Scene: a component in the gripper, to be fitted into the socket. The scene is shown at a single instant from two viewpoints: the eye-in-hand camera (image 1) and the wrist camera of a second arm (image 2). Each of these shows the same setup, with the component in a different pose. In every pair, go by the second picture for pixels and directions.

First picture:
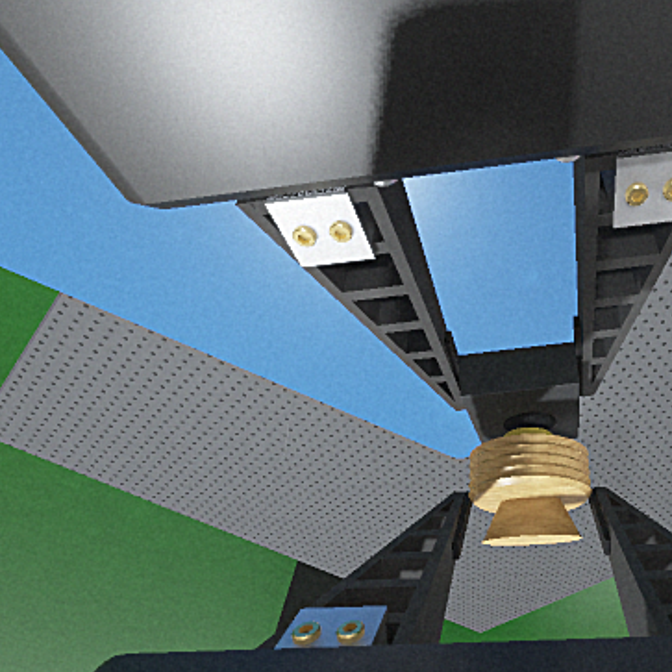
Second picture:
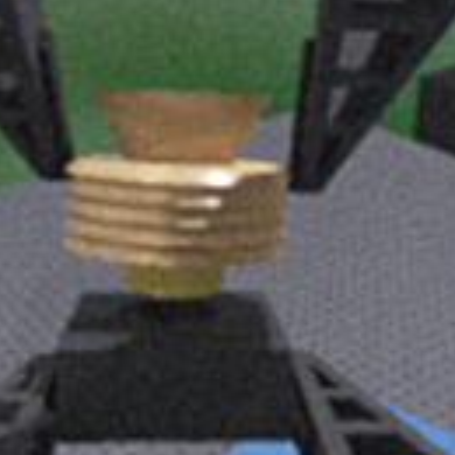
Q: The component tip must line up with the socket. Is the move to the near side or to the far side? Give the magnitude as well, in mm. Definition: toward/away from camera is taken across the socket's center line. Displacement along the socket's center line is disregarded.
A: near side, 3.1 mm
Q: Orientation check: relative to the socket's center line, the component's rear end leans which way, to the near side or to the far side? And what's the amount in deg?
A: near side, 1°
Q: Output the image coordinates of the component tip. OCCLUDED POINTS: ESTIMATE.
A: (173, 286)
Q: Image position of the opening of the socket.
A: (167, 311)
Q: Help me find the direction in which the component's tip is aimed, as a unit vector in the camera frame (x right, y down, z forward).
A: [-0.04, 0.99, 0.09]

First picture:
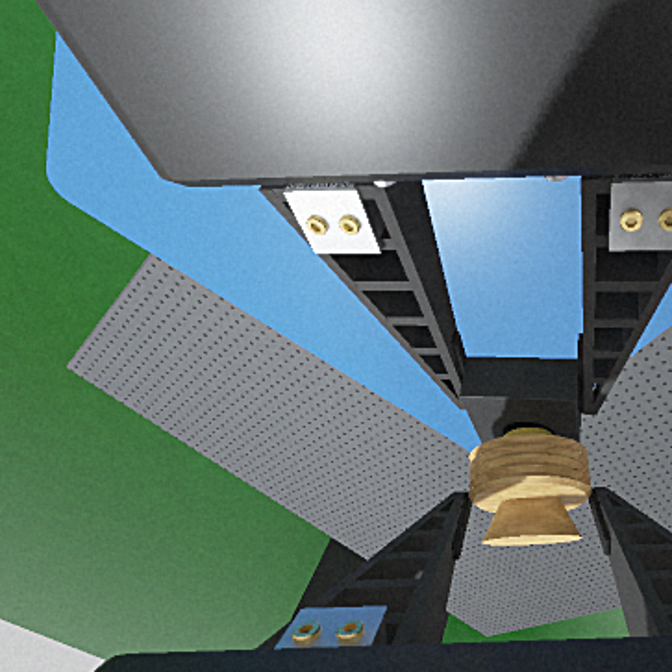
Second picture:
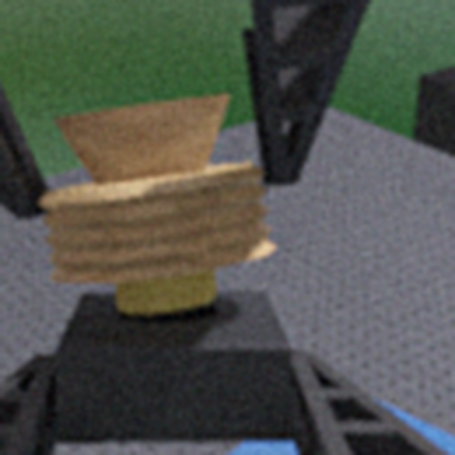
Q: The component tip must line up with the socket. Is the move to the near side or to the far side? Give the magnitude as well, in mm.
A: 0.0 mm
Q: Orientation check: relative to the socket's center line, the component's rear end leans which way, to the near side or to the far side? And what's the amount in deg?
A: far side, 2°
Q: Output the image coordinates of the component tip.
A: (167, 302)
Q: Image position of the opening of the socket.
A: (167, 311)
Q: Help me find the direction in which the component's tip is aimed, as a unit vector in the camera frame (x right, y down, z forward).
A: [0.13, 0.99, 0.05]

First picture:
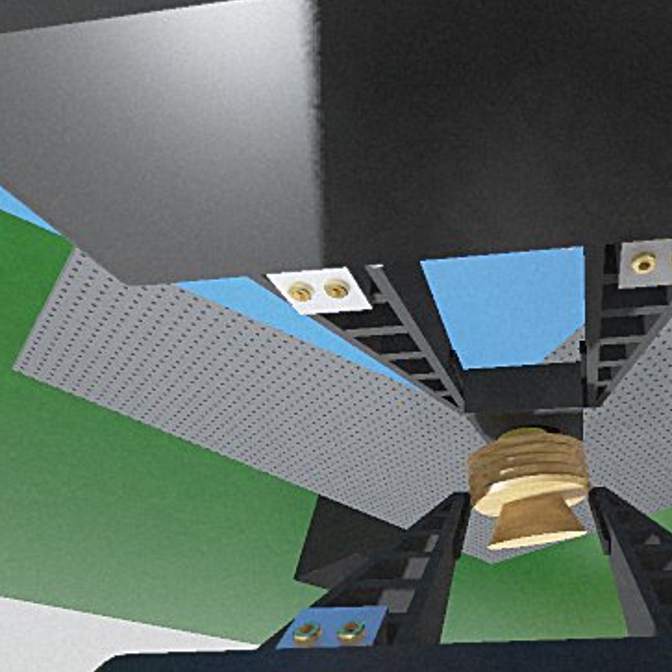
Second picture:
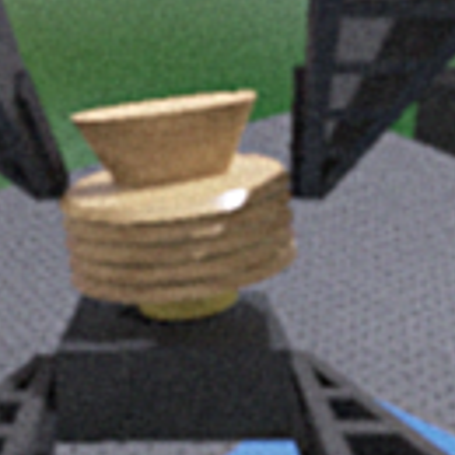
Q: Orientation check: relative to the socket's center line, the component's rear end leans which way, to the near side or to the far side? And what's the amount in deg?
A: near side, 8°
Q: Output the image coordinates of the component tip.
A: (188, 300)
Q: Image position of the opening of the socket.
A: (167, 311)
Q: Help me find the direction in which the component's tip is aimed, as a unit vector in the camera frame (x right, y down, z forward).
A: [0.13, 0.97, 0.22]

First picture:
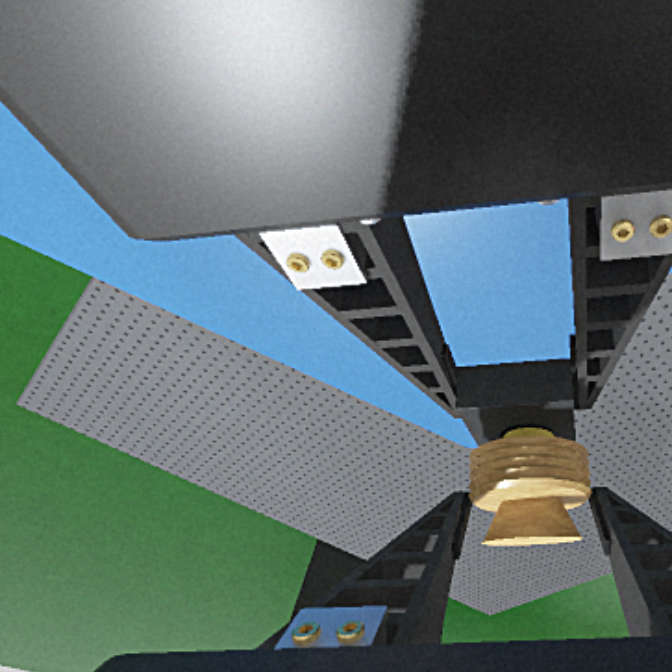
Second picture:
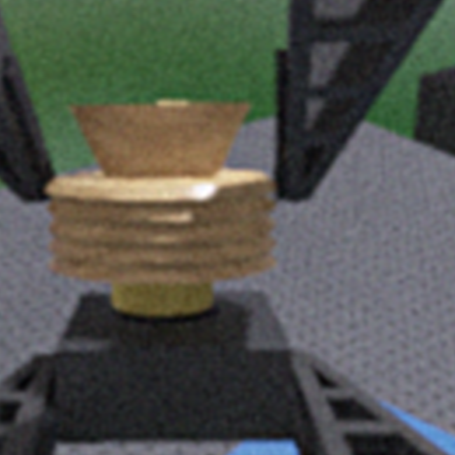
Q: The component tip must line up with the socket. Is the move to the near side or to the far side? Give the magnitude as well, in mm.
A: far side, 1.7 mm
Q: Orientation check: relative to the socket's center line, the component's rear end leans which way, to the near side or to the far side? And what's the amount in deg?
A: 0°
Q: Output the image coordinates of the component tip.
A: (162, 303)
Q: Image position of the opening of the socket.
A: (167, 311)
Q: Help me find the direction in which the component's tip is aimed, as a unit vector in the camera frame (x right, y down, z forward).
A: [0.01, 1.00, 0.09]
